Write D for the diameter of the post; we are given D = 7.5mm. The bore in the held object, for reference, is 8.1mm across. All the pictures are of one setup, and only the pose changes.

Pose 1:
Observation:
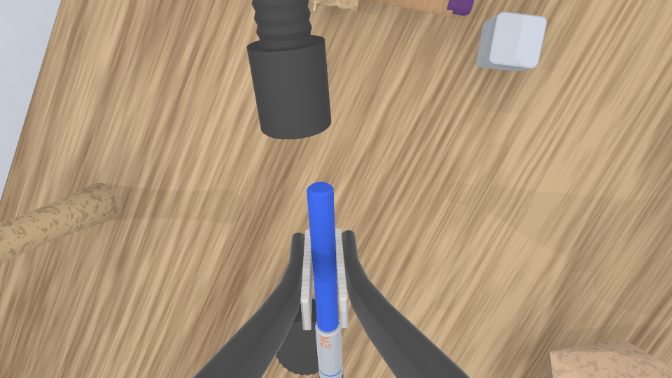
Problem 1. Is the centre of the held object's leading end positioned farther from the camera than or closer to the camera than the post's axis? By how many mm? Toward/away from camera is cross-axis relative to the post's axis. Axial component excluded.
farther, 1.3 mm
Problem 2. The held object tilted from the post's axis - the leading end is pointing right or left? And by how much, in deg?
right, 2°
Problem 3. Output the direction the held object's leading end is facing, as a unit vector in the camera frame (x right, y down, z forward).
[0.08, 0.86, 0.51]

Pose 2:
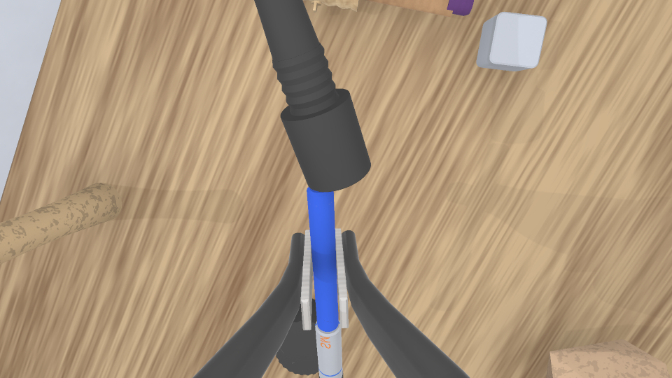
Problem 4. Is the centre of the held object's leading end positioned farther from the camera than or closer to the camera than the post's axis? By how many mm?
closer, 0.6 mm
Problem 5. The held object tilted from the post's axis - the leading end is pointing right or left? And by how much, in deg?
right, 16°
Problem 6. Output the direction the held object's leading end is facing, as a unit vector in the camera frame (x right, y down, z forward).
[0.30, 0.82, 0.49]

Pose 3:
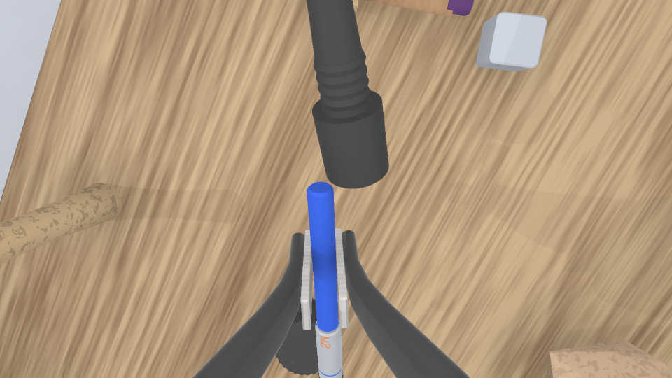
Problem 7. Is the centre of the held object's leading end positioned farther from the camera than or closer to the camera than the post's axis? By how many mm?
farther, 5.4 mm
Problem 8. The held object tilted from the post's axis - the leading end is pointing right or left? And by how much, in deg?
right, 8°
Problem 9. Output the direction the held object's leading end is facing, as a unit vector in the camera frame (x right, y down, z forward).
[0.17, 0.77, 0.62]

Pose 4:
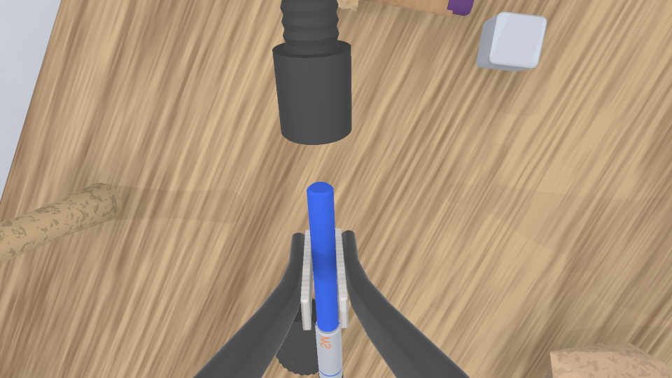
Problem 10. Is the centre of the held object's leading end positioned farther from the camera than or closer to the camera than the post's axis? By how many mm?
0.0 mm
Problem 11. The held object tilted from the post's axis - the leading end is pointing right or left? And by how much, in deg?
0°
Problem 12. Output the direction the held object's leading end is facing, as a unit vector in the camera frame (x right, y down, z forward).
[0.04, 0.85, 0.53]

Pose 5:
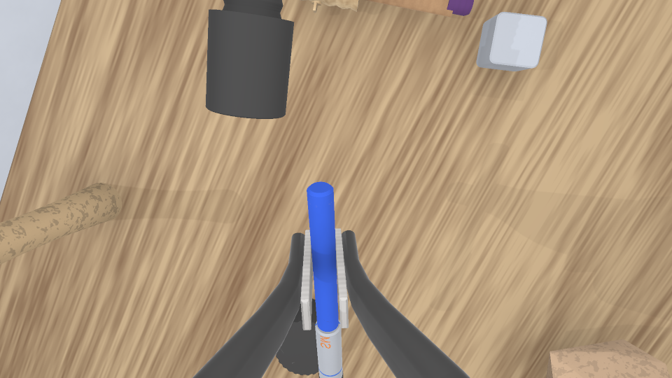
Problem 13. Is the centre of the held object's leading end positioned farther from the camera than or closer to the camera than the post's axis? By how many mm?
closer, 4.8 mm
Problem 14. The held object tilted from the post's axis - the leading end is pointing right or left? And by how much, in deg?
left, 11°
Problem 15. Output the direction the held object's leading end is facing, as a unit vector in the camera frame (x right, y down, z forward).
[-0.13, 0.94, 0.32]

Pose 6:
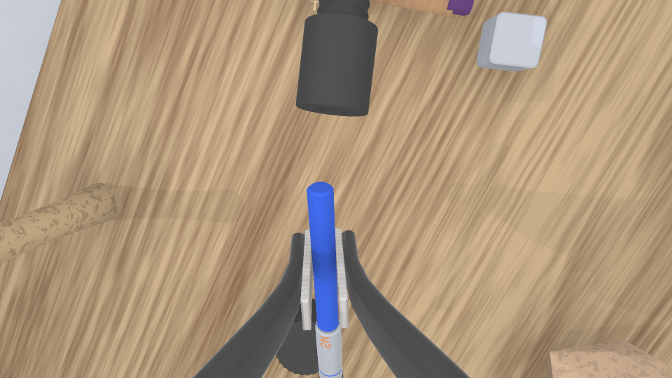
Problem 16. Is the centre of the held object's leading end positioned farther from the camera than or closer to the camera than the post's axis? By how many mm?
closer, 0.5 mm
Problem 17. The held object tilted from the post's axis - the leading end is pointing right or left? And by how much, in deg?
left, 9°
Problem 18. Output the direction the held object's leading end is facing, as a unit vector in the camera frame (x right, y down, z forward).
[-0.12, 0.99, 0.06]

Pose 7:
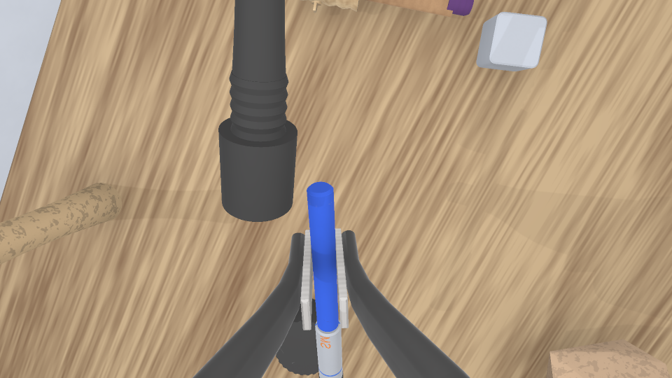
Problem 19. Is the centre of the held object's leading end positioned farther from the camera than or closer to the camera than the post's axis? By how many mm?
closer, 6.2 mm
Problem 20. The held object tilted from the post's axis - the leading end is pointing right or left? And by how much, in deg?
left, 8°
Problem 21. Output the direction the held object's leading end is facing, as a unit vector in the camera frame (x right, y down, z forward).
[-0.11, 0.84, 0.54]
